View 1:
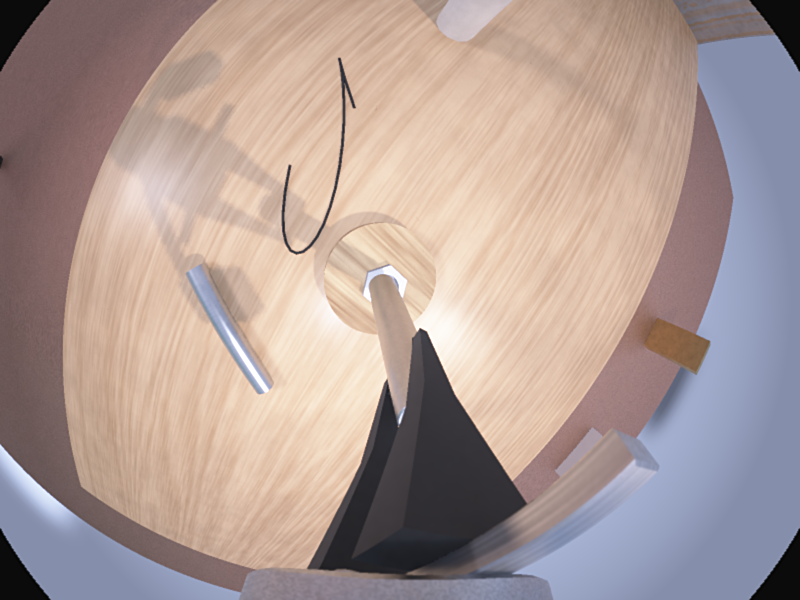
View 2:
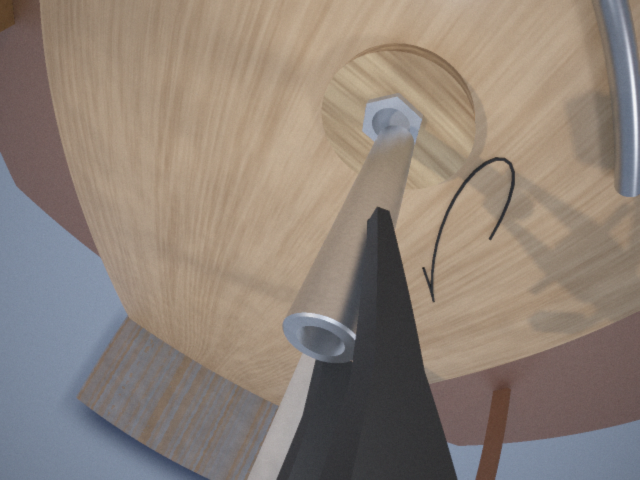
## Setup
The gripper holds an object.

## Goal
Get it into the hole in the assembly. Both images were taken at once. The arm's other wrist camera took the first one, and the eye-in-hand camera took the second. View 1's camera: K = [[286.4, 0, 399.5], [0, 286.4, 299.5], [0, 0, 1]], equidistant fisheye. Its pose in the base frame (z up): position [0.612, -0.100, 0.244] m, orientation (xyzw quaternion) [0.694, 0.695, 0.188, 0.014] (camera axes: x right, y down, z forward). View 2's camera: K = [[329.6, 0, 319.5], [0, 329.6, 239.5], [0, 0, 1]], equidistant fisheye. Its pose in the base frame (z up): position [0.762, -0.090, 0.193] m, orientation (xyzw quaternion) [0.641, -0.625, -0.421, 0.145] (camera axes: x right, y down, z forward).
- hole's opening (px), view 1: (385, 287)
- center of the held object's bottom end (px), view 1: (382, 287)
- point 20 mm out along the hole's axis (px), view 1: (390, 294)
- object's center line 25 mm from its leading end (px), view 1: (386, 300)
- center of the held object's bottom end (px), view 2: (395, 143)
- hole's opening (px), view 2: (390, 125)
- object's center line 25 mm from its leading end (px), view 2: (389, 161)
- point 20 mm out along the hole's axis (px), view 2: (383, 141)
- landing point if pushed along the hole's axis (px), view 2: (399, 132)
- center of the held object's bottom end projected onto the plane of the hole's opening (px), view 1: (379, 283)
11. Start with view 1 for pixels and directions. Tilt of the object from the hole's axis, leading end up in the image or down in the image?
up
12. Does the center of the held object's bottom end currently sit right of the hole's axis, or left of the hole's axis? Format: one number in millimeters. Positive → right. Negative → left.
-5.1
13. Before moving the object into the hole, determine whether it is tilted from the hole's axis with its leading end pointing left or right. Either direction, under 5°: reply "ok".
ok
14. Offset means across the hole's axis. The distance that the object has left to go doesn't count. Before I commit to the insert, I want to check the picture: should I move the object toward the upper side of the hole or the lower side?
Move it toward the lower side in the picture.
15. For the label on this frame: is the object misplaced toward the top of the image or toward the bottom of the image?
Top
